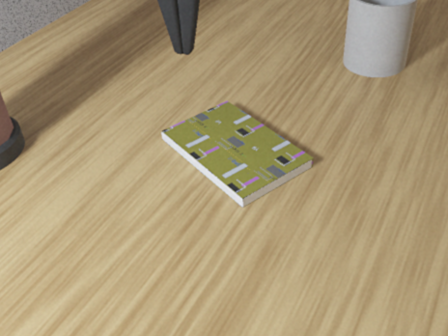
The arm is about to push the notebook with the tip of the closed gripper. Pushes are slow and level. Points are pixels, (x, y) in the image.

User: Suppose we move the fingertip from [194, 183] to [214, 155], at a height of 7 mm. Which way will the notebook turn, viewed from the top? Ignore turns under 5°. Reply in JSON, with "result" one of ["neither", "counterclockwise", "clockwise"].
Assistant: {"result": "clockwise"}
